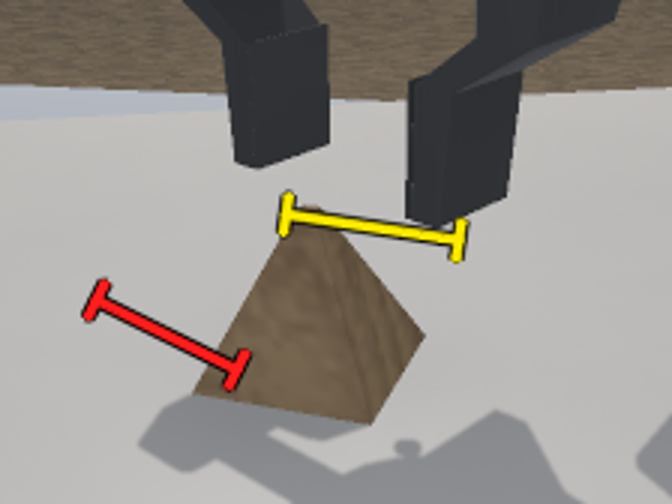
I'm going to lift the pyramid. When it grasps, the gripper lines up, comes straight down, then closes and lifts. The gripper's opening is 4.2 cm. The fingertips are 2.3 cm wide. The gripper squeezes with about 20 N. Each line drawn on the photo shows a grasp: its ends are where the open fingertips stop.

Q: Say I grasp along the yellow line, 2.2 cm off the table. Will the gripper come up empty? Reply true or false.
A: true
